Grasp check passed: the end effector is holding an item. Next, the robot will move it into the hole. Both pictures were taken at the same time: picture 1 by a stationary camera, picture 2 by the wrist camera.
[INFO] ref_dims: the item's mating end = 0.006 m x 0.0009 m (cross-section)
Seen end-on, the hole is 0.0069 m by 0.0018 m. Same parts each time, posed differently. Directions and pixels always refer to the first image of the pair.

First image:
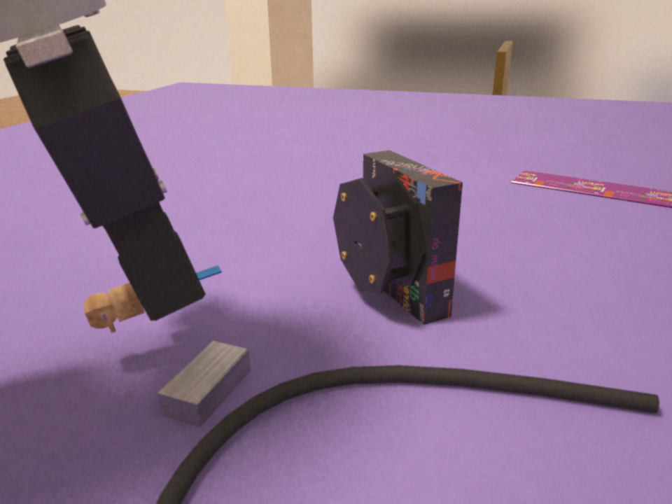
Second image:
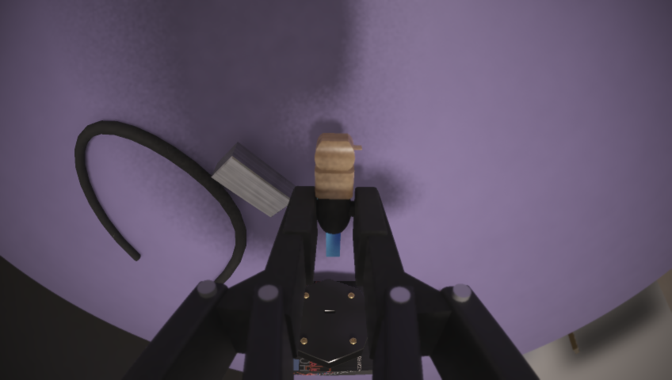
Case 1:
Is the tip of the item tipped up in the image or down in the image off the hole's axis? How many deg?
Up, 7°

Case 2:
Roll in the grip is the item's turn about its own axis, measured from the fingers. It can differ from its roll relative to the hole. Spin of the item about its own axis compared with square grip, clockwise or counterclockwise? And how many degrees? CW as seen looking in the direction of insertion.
0°
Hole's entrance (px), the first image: [358, 244]
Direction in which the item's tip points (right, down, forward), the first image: [0.89, -0.32, 0.32]

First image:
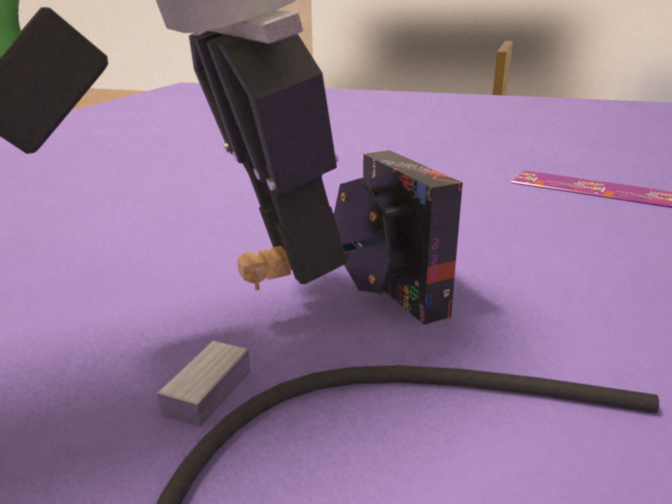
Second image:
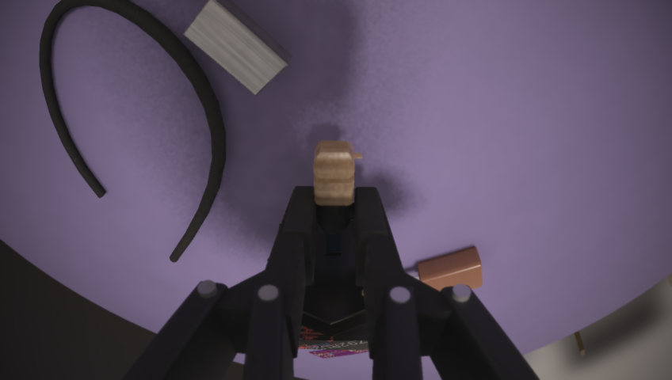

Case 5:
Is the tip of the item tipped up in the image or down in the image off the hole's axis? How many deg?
0°

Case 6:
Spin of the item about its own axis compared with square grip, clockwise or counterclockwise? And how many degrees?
0°
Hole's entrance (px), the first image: [358, 244]
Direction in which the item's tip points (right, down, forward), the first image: [0.90, -0.19, 0.39]

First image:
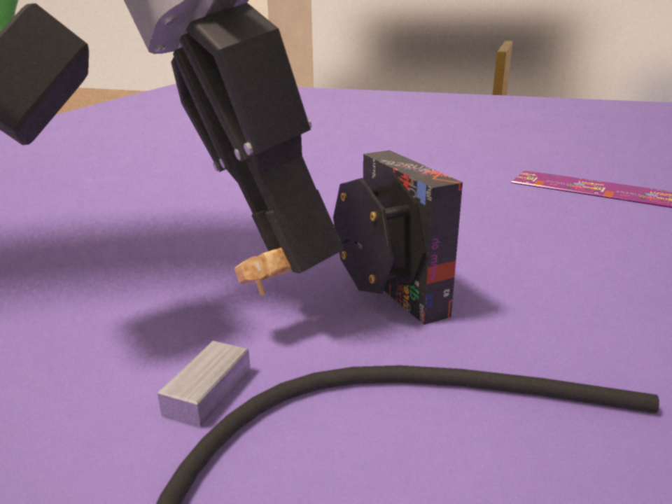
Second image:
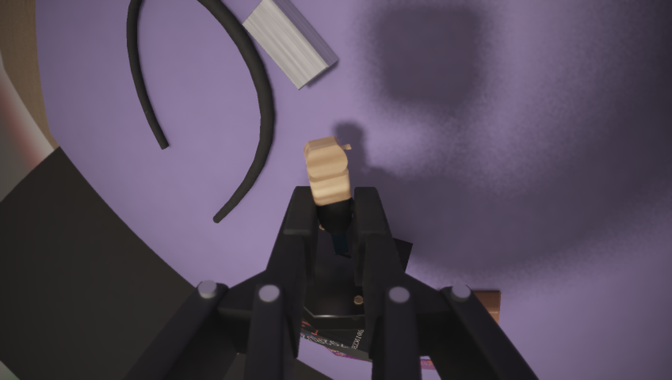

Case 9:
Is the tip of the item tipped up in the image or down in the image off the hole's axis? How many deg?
Up, 5°

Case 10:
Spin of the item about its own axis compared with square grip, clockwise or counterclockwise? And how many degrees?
Counterclockwise, 13°
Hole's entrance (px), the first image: [358, 244]
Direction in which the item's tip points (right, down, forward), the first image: [0.82, -0.26, 0.50]
